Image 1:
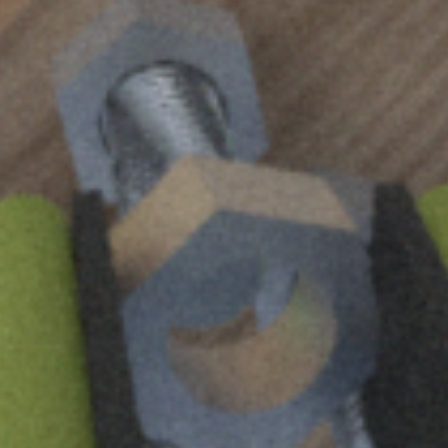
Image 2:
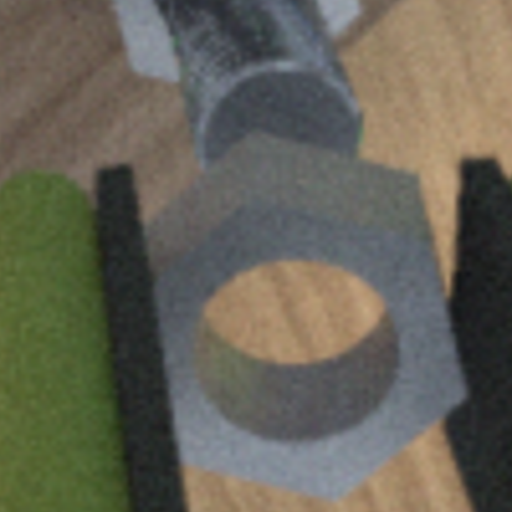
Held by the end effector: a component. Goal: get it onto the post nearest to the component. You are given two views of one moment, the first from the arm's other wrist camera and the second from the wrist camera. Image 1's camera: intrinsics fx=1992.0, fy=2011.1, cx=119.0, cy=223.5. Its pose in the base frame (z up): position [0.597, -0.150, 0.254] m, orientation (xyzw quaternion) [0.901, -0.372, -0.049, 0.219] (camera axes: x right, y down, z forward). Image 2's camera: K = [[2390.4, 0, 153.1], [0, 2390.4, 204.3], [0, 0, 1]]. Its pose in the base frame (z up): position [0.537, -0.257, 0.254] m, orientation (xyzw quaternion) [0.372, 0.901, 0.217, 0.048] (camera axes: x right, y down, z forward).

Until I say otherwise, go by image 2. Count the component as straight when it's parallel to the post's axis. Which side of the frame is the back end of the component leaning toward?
Left
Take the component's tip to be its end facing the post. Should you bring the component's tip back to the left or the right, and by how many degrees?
The left, 6°
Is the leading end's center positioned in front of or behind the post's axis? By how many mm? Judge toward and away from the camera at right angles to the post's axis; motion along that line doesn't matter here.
Behind, 4.0 mm
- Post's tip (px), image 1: (199, 271)
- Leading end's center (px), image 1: (220, 275)
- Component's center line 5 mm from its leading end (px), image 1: (238, 310)
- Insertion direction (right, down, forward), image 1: [-0.07, -0.43, 0.90]
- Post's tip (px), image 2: (280, 141)
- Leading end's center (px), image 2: (293, 278)
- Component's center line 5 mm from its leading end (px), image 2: (294, 321)
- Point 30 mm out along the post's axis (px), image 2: (360, 404)
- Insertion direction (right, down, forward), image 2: [-0.07, -0.43, 0.90]
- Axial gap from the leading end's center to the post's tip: 8.9 mm
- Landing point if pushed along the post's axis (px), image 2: (273, 208)
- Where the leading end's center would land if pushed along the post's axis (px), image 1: (204, 216)
